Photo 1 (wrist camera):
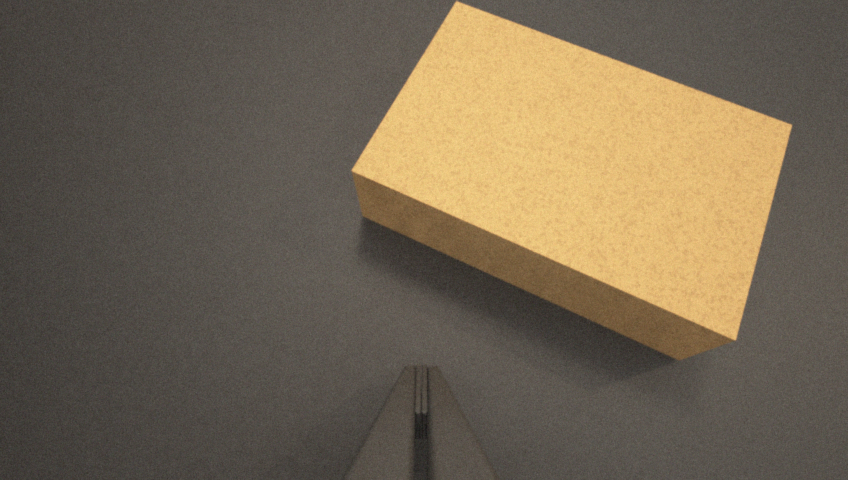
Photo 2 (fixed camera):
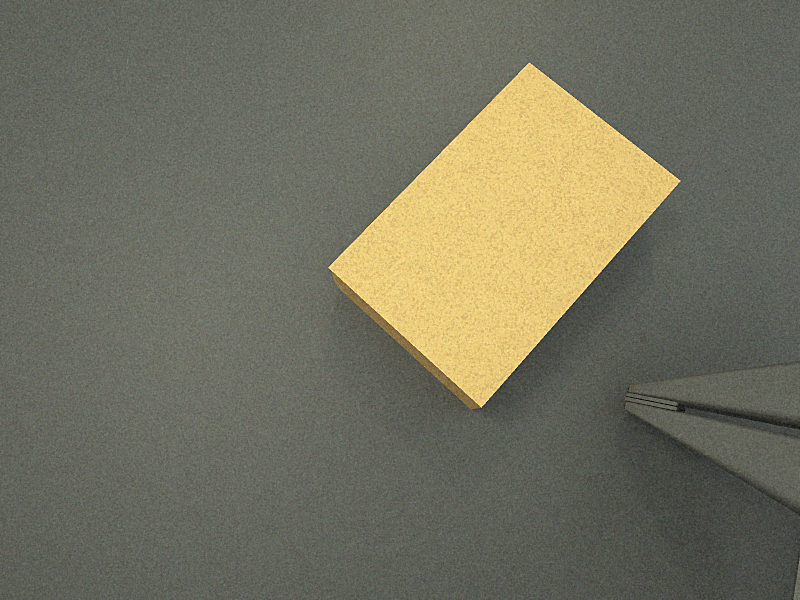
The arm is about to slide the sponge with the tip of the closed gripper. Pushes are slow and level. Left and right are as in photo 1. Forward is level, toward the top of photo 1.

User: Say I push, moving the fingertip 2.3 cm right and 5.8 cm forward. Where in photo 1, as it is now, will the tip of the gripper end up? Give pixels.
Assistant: (501, 166)

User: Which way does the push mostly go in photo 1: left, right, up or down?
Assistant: up

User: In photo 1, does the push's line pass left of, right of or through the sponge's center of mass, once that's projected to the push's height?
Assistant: Left of it

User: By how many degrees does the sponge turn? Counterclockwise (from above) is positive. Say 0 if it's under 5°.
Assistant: -22

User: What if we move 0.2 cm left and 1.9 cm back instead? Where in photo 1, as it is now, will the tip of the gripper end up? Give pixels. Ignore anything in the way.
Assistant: (411, 463)

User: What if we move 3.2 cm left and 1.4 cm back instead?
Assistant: (281, 438)
